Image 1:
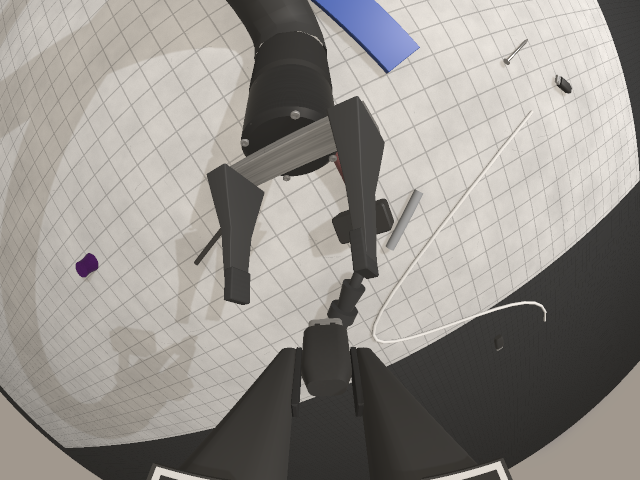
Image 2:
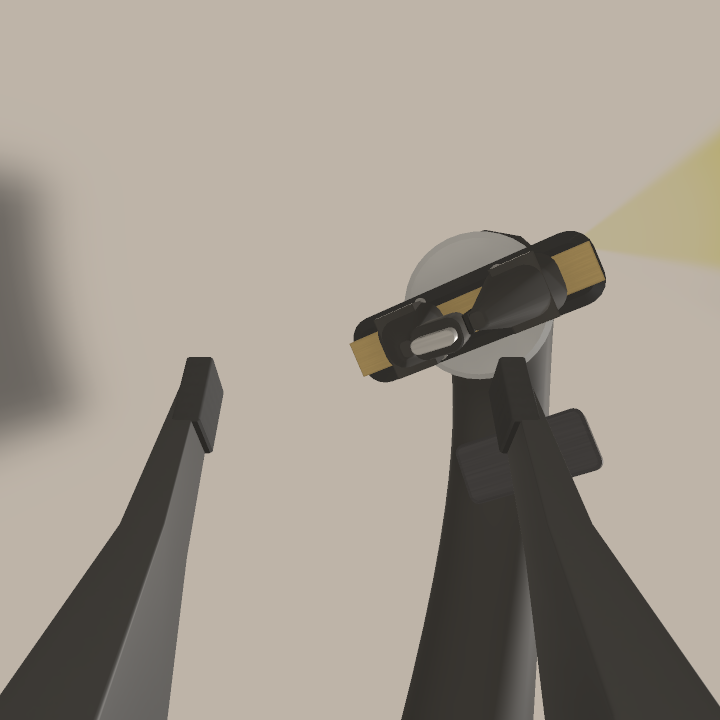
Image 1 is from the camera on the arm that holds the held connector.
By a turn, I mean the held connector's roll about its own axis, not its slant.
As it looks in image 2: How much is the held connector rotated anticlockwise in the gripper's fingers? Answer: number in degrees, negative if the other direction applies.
-5
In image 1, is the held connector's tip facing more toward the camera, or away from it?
Away
